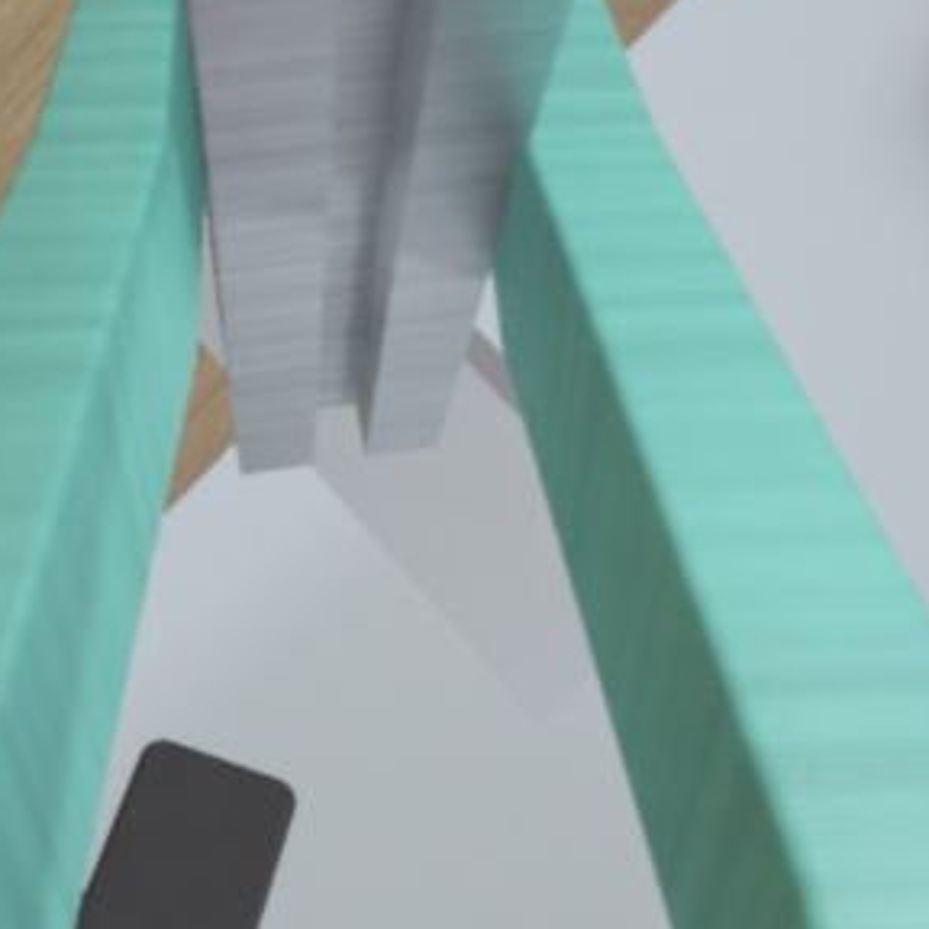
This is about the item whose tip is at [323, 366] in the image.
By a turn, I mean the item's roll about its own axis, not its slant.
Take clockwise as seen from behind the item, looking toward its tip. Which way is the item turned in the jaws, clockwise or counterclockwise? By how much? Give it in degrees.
7.3 degrees counterclockwise
